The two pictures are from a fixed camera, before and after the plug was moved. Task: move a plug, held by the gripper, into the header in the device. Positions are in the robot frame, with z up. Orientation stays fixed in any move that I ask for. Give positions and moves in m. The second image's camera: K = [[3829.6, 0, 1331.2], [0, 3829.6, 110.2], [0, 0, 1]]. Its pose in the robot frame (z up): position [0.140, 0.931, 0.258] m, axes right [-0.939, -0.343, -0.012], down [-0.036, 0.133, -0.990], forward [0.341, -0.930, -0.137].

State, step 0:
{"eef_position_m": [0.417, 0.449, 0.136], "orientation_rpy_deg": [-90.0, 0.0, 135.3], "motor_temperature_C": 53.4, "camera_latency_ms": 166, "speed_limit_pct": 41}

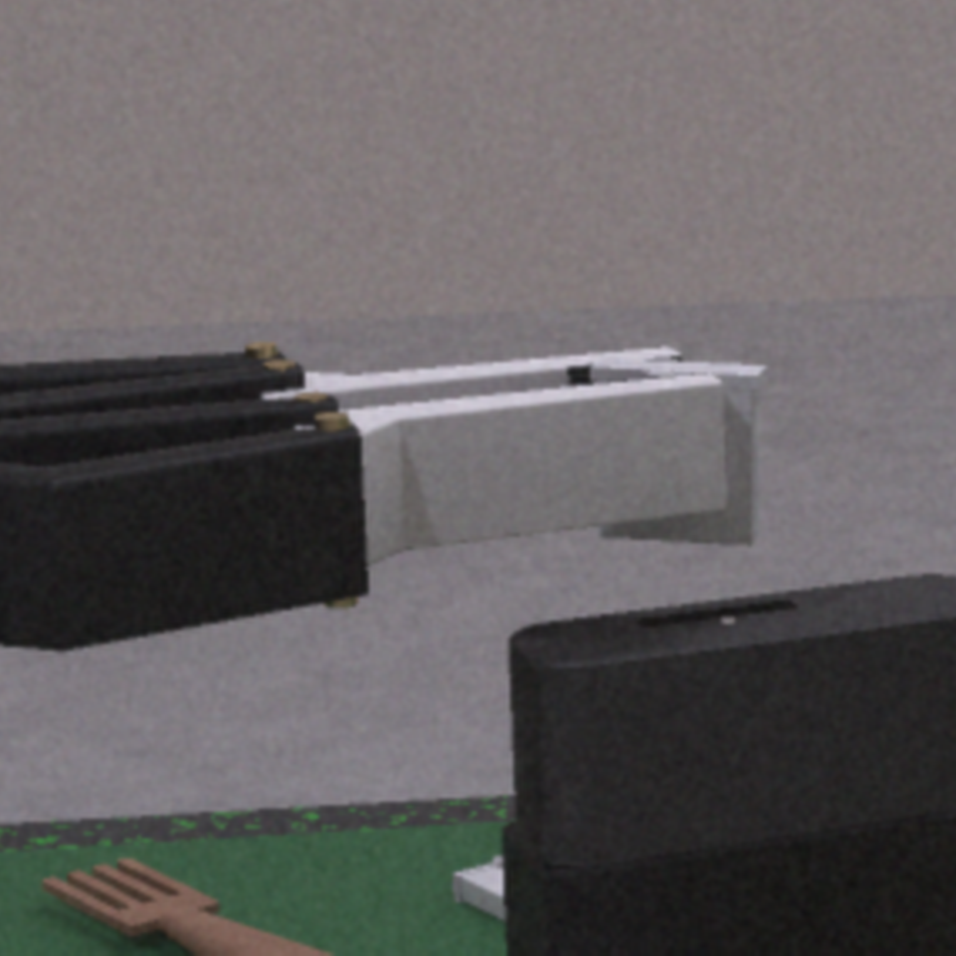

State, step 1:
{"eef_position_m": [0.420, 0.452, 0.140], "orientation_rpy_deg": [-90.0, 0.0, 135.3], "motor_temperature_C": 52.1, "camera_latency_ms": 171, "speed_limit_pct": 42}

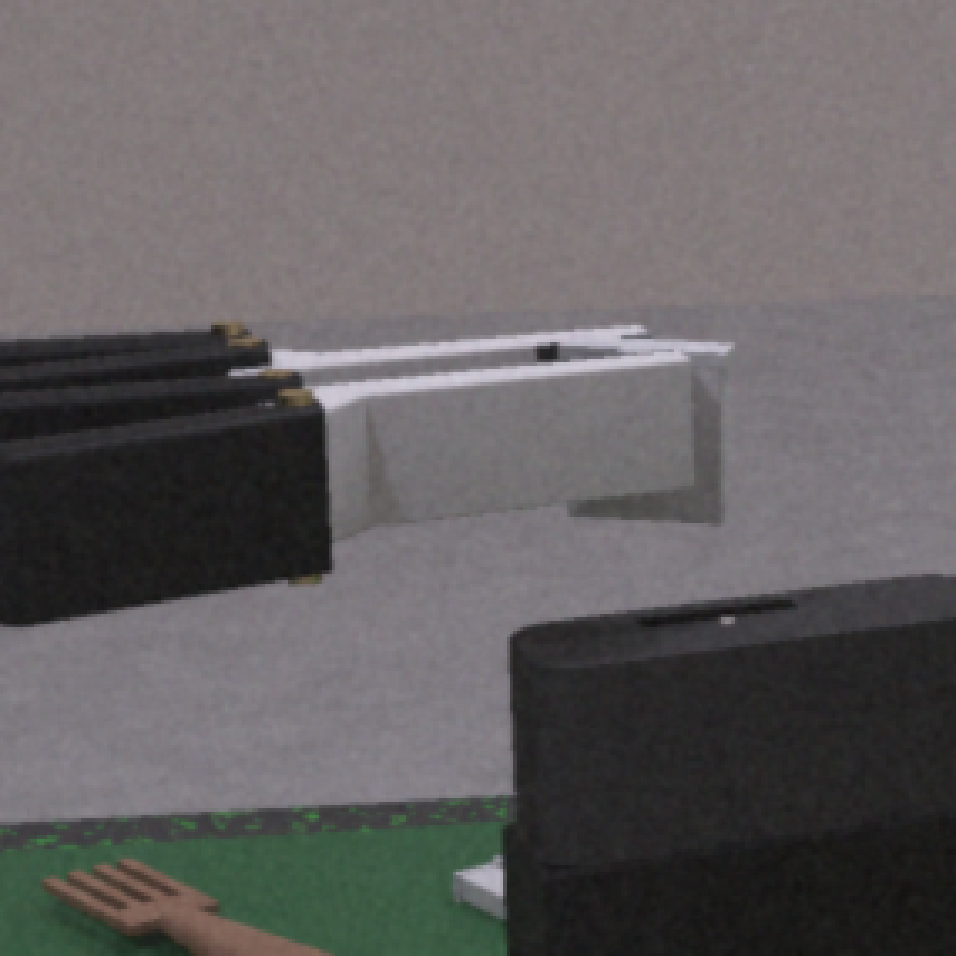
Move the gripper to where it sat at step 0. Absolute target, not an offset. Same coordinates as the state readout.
[0.417, 0.449, 0.136]
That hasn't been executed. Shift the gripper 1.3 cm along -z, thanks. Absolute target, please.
[0.420, 0.452, 0.127]
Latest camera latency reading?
171 ms
